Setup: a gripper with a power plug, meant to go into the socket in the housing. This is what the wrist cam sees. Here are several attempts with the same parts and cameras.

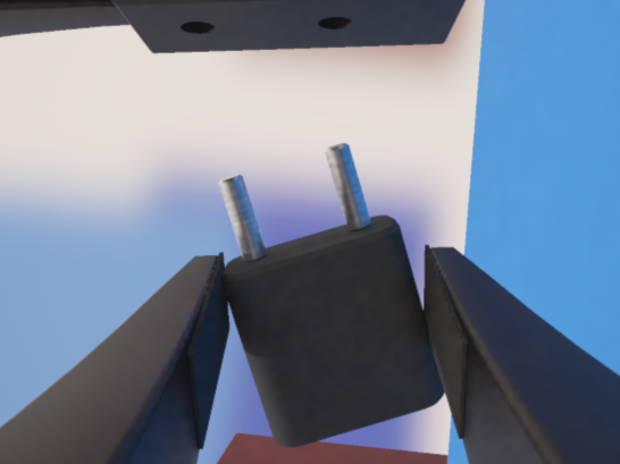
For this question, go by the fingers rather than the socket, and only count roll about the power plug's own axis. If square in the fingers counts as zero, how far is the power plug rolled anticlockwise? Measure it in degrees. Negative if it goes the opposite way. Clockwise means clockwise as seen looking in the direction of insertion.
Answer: -2
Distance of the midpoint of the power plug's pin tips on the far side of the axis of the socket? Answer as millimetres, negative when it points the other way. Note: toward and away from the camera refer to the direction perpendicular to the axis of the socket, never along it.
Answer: 25
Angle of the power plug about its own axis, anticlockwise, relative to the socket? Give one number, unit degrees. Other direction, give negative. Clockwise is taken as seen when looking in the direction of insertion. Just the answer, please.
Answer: 0
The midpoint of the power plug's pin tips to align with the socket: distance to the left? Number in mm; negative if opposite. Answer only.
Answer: 2
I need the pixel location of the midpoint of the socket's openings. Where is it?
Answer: (266, 25)
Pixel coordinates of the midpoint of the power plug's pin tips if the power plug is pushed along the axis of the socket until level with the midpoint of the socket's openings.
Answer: (280, 77)
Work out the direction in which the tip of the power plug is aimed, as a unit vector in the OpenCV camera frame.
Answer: [-0.28, -0.94, -0.18]

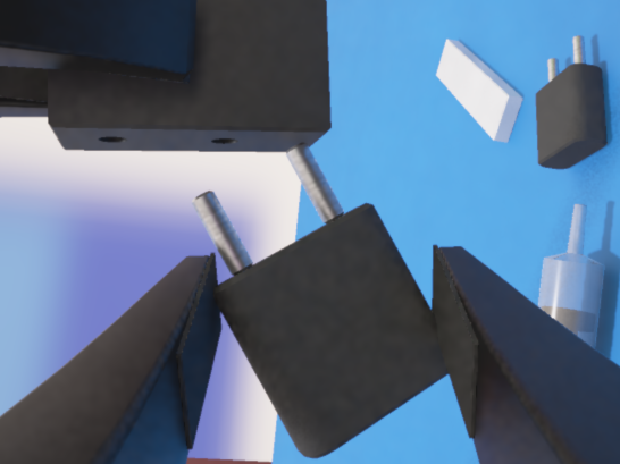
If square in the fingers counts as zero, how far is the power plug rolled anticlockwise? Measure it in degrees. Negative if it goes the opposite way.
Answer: -16
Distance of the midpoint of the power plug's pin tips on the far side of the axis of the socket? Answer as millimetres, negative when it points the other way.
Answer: 1
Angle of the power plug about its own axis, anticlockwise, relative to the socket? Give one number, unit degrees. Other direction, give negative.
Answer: 0
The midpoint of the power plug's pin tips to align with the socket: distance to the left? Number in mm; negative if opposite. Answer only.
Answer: 14
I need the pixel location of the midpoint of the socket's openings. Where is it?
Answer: (169, 140)
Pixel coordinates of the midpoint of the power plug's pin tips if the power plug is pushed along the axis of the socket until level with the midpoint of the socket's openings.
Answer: (248, 140)
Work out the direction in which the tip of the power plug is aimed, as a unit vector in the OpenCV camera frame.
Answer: [-0.48, -0.87, 0.00]

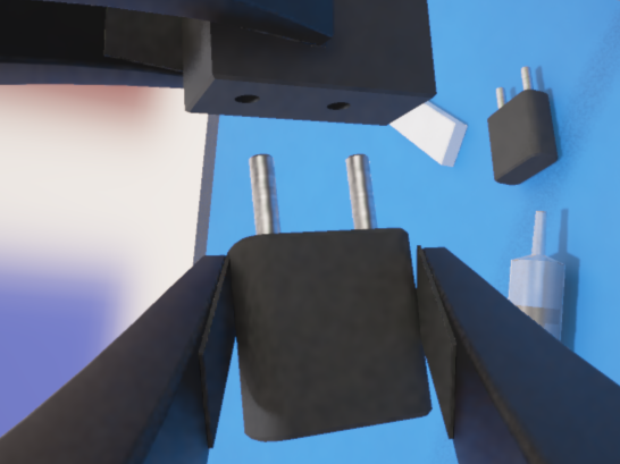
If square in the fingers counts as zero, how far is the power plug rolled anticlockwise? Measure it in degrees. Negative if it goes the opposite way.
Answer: -23
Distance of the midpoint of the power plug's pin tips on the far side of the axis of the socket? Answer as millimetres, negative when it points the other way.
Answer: -5
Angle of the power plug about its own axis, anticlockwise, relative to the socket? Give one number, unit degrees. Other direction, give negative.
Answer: 2
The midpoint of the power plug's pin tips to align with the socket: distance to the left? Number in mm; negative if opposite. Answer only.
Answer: 2
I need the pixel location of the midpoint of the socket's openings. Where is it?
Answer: (294, 102)
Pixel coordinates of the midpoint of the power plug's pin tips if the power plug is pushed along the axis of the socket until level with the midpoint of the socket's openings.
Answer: (306, 93)
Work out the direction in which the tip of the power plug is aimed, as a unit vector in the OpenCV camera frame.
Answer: [-0.11, -0.98, 0.19]

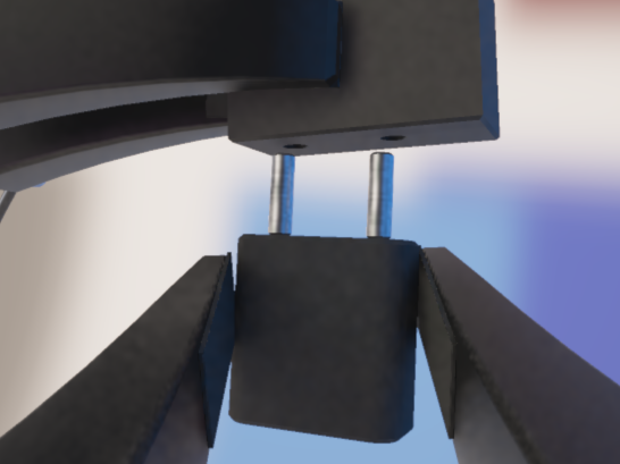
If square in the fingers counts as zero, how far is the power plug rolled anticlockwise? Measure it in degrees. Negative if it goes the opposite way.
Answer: 22
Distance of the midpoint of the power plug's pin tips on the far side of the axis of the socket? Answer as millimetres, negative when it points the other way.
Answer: -2
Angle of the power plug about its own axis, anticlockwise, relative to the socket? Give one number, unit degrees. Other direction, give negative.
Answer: 1
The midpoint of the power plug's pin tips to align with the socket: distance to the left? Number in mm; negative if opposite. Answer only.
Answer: -2
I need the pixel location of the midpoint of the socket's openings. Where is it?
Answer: (343, 142)
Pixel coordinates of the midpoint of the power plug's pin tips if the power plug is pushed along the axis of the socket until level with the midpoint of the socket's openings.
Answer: (331, 140)
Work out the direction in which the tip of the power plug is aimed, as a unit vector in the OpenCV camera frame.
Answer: [0.04, -1.00, 0.07]

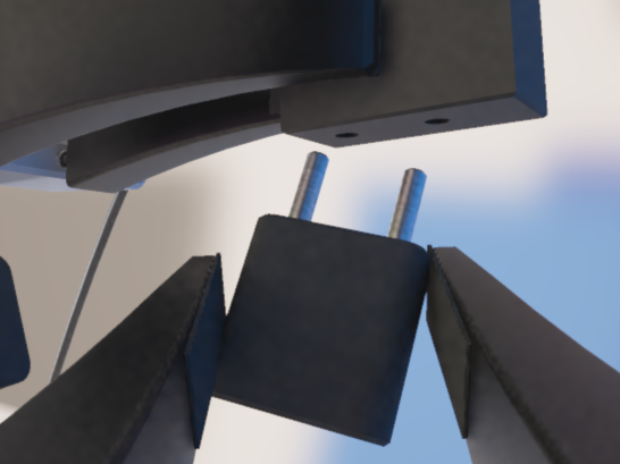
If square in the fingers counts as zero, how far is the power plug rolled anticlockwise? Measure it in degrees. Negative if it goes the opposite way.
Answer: 12
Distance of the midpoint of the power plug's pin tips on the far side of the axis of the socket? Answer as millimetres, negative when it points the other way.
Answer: -1
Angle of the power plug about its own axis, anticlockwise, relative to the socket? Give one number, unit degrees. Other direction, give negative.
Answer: -17
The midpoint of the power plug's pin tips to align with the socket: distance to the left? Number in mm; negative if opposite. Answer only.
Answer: -5
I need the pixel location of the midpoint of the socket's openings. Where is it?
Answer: (390, 128)
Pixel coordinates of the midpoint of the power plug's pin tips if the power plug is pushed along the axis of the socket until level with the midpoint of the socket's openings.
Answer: (365, 128)
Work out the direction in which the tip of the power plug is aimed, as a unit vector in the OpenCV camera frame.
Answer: [0.27, -0.92, 0.29]

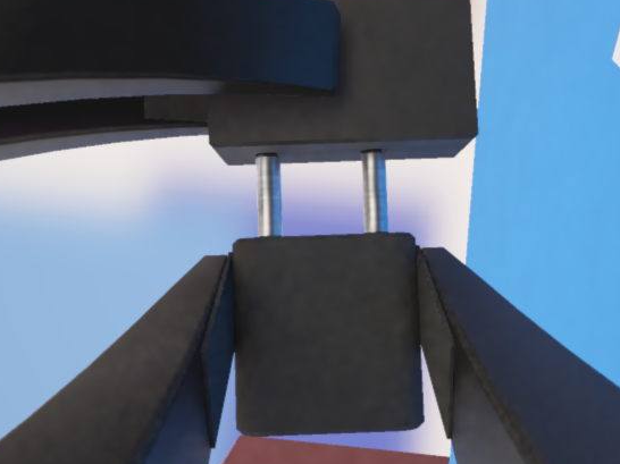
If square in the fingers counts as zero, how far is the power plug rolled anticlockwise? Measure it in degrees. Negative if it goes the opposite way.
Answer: 0
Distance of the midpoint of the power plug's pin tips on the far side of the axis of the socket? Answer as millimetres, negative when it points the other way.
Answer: 0
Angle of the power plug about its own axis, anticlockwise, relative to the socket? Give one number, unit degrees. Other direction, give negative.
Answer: 0
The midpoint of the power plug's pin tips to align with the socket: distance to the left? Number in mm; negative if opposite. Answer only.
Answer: 0
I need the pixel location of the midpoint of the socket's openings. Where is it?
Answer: (320, 153)
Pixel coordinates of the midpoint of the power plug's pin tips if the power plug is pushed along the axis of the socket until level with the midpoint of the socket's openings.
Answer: (320, 153)
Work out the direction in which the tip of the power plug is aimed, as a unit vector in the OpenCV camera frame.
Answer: [-0.04, -0.99, 0.11]

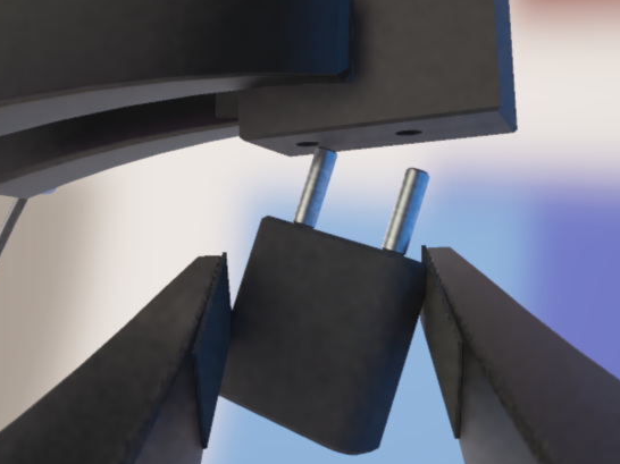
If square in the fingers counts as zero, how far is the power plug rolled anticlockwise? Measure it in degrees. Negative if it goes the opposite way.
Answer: 30
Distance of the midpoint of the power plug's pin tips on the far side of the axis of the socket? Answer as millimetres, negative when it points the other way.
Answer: 1
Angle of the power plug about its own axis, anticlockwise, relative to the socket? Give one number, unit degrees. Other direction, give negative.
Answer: 7
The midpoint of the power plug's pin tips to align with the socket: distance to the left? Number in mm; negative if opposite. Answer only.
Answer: 2
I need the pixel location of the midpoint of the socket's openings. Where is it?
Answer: (357, 138)
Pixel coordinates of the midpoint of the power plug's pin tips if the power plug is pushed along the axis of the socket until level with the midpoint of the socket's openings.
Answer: (370, 139)
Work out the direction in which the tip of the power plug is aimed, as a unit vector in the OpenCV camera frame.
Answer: [0.30, -0.95, 0.07]

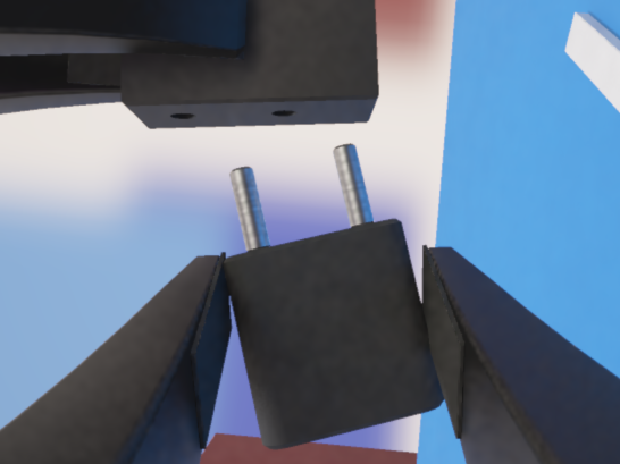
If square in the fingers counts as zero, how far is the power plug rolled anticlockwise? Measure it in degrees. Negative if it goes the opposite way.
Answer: -3
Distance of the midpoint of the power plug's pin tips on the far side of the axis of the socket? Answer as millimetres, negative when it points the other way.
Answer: -6
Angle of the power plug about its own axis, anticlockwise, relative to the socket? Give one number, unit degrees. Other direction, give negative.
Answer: -2
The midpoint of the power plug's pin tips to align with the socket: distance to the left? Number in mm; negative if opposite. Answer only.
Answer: 11
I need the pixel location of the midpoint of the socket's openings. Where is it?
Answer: (233, 114)
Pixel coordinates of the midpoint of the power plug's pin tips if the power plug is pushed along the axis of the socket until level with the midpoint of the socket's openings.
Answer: (290, 105)
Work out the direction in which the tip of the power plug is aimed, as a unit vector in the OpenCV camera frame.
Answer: [-0.23, -0.97, 0.09]
